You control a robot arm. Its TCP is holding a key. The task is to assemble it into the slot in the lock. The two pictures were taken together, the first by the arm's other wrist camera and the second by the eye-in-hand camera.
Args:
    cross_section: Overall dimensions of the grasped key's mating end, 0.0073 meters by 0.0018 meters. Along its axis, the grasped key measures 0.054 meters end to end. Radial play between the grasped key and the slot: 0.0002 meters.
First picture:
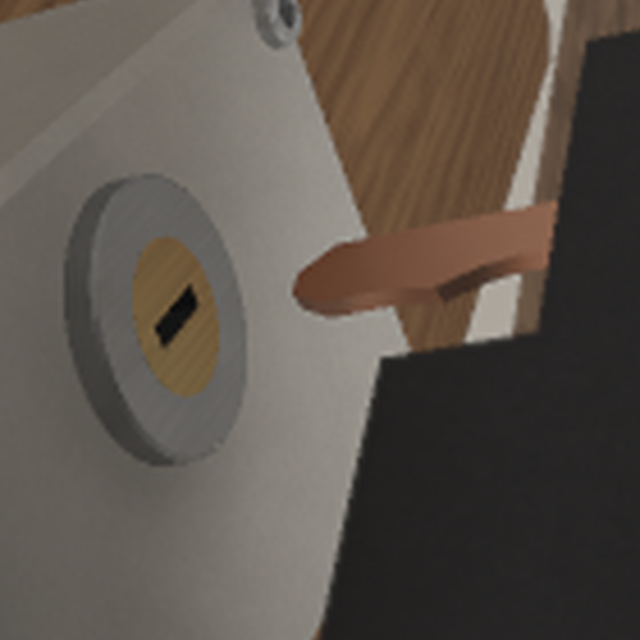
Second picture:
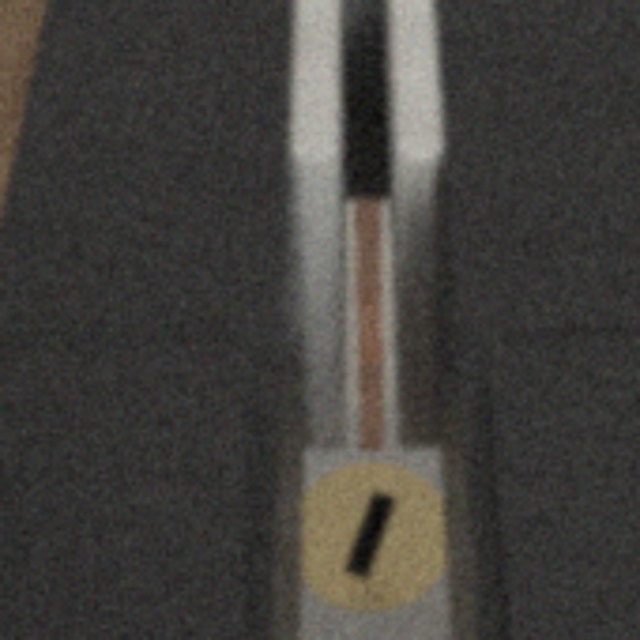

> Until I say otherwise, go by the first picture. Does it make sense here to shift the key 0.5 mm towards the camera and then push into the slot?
Not yet. Turn the key 19.3° clockwise, as seen from its rear end. Then make that move, and guide it straight in.
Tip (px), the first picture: (299, 291)
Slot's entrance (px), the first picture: (176, 316)
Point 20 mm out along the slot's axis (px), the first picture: (391, 275)
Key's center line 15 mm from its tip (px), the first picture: (469, 258)
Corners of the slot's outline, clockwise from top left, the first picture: (189, 283), (199, 306), (163, 351), (153, 327)
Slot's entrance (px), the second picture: (370, 534)
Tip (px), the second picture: (371, 438)
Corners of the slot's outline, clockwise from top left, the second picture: (372, 490), (398, 497), (368, 580), (341, 572)
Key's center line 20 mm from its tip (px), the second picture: (368, 260)
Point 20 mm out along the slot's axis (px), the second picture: (367, 372)
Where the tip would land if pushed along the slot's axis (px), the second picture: (373, 528)
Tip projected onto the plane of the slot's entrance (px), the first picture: (179, 313)
